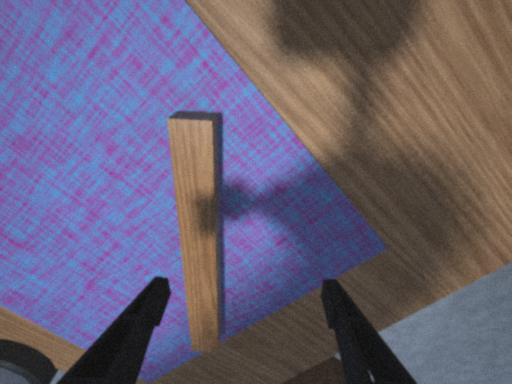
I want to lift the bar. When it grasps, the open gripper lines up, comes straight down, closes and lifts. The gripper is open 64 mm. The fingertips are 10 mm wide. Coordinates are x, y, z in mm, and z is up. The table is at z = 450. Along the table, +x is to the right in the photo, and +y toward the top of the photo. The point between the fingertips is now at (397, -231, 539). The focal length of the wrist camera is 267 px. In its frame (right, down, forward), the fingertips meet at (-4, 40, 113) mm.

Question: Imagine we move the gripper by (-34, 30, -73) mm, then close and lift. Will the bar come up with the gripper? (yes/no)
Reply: yes

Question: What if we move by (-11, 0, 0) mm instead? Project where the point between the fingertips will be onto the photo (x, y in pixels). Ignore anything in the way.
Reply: (220, 285)

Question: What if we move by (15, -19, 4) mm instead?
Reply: (280, 324)

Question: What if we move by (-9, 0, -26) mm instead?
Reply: (230, 246)

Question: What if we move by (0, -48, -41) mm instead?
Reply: (249, 289)

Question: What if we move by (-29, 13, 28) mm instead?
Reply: (147, 325)

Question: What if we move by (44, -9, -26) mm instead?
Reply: (332, 260)

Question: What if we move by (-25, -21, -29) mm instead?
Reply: (203, 271)

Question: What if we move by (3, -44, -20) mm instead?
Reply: (254, 314)
